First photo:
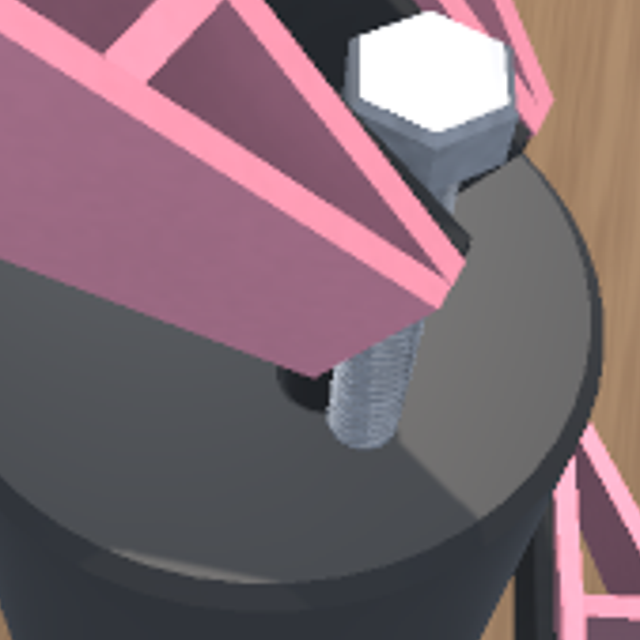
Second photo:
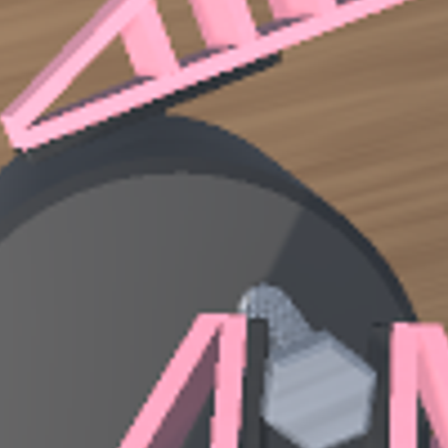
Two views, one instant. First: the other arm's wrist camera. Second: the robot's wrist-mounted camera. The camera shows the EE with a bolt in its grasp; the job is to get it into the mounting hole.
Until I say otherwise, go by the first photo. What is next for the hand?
Move the bolt 2.6 mm left and 2.7 mm farther from the camera. Then guide it straight in.
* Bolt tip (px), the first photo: (362, 420)
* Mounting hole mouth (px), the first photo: (322, 374)
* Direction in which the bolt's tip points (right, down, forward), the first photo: [-0.03, 0.50, 0.86]
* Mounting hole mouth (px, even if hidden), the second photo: (235, 350)
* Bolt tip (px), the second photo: (263, 310)
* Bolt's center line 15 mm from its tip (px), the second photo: (294, 356)
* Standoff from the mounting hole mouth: 0.3 mm
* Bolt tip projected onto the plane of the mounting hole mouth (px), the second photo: (263, 309)
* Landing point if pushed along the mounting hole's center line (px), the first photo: (361, 423)

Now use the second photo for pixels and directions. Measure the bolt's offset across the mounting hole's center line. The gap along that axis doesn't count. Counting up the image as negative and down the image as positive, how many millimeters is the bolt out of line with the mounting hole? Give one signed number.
-3.1 mm
